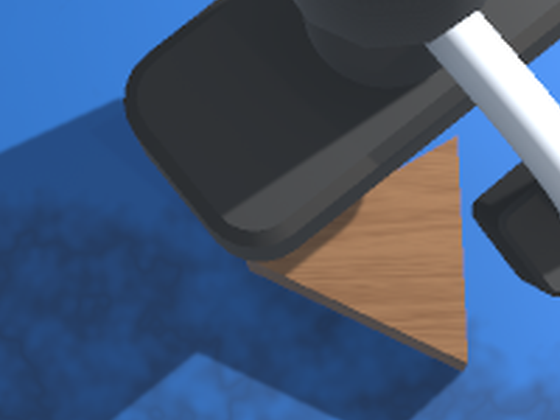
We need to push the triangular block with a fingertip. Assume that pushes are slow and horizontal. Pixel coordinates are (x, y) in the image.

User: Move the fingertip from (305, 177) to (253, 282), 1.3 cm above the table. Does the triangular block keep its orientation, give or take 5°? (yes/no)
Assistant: no
